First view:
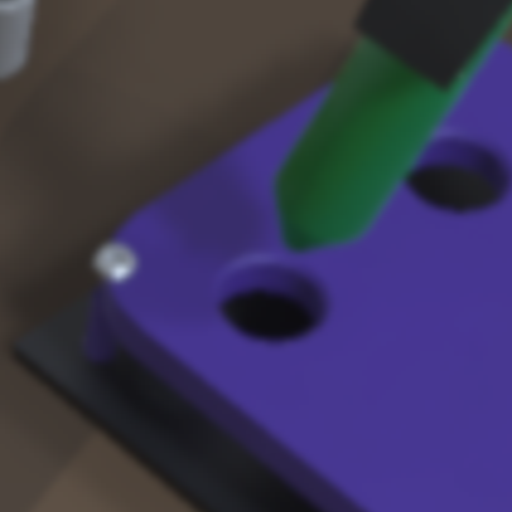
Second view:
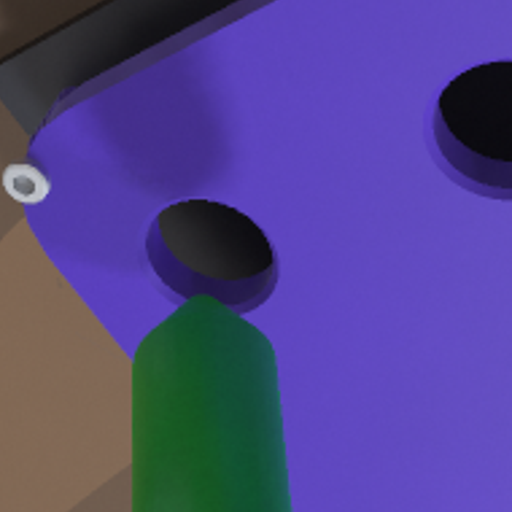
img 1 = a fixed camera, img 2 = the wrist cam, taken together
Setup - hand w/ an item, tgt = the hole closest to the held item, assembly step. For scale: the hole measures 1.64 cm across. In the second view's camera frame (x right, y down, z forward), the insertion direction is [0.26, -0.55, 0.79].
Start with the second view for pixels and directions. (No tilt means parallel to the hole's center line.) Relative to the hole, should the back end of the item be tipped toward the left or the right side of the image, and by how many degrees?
Toward the left side, 16 degrees
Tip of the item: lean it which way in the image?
Right
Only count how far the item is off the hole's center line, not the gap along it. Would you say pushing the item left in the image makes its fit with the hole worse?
No
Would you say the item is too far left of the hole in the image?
No
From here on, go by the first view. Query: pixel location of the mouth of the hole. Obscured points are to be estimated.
[270, 298]
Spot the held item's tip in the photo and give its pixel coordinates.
[293, 243]
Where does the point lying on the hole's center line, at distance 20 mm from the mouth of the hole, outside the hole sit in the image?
[291, 205]
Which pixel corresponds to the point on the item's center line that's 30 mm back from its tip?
[383, 107]
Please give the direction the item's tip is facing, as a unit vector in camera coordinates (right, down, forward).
[-0.30, 0.51, 0.81]
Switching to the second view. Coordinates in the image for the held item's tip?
[201, 307]
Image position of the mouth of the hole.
[206, 258]
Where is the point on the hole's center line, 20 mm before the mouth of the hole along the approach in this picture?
[163, 361]
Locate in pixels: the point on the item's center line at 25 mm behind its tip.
[209, 469]
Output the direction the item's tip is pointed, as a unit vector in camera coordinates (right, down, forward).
[-0.02, -0.61, 0.79]
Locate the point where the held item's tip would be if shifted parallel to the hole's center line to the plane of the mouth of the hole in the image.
[223, 254]
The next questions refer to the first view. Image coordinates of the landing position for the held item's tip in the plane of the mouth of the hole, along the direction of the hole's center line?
[282, 292]
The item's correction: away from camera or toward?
Toward the camera.
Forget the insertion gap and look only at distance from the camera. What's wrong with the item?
Too far from the camera.
